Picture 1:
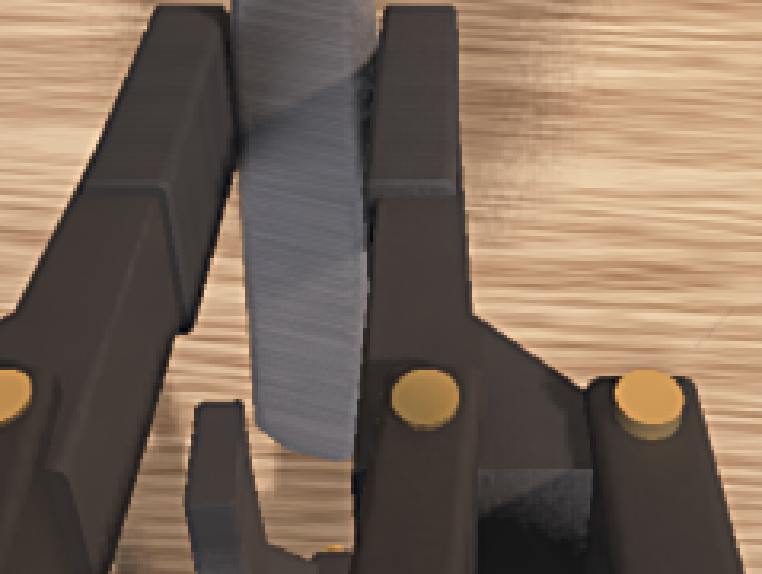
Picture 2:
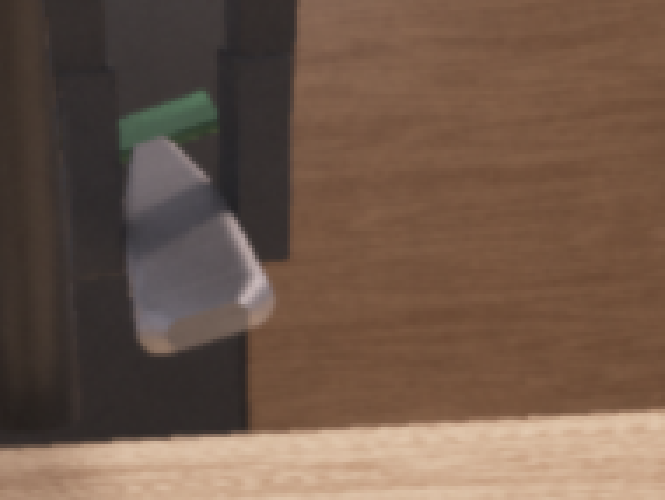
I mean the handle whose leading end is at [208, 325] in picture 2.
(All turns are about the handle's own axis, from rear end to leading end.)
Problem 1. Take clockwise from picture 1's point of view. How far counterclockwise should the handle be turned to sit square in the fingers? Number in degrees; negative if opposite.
14
